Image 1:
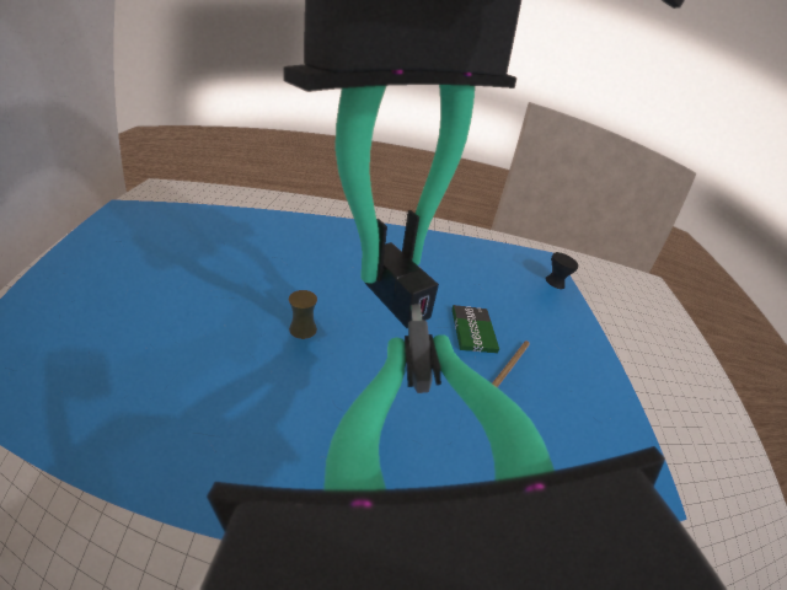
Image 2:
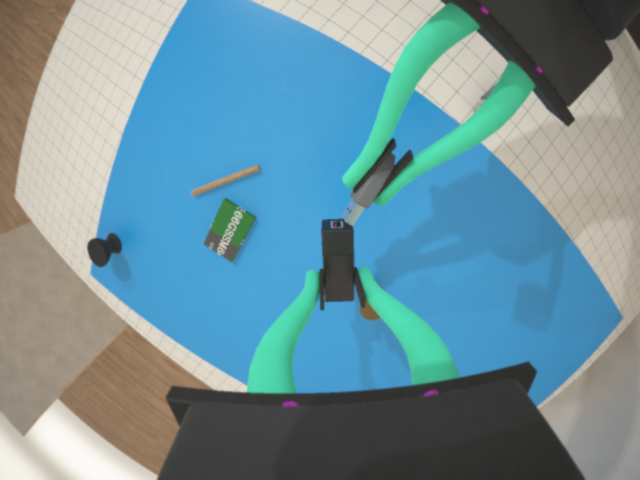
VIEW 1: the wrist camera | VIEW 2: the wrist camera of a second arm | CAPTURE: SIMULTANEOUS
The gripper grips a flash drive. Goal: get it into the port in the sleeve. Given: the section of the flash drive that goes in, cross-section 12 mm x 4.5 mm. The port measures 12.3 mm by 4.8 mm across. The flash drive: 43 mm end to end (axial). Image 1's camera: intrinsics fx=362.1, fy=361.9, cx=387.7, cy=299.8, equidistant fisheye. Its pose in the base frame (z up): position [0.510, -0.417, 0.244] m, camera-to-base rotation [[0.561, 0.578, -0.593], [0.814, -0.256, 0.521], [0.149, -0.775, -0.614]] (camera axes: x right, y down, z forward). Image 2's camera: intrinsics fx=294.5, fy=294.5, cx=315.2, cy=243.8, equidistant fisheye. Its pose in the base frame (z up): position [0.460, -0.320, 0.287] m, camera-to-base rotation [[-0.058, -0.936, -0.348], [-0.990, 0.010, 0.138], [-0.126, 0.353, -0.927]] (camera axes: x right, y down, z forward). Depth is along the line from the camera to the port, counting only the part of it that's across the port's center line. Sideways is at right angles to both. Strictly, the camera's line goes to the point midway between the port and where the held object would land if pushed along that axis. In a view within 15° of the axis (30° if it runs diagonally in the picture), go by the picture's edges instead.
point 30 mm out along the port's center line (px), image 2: [334, 169]
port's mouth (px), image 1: [422, 307]
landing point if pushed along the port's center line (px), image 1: [413, 310]
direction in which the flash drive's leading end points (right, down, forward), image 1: [-0.02, -0.68, 0.73]
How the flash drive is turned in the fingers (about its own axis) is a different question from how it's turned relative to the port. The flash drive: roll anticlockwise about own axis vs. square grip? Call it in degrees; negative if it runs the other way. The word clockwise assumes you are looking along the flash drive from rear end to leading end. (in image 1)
0
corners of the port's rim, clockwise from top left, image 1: [420, 299], [428, 296], [424, 314], [417, 317]
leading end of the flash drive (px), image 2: [347, 220]
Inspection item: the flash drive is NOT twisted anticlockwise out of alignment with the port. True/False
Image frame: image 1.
False
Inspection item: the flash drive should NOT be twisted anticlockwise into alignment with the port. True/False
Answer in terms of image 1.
True
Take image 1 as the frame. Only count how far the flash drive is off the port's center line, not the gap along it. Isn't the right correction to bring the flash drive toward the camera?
No
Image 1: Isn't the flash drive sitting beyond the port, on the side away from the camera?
No
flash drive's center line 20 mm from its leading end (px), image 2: [366, 189]
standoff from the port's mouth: 1.6 mm
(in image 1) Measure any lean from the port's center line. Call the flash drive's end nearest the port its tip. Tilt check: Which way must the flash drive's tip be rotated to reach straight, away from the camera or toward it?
The tip must be rotated 21° toward the camera.
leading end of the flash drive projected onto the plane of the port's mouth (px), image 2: [347, 223]
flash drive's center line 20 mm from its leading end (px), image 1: [418, 343]
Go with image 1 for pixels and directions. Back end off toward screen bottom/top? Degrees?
Toward screen bottom, 26°
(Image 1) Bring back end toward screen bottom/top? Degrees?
Toward screen top, 26°
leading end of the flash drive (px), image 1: [415, 312]
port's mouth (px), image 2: [336, 224]
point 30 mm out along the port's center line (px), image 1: [461, 346]
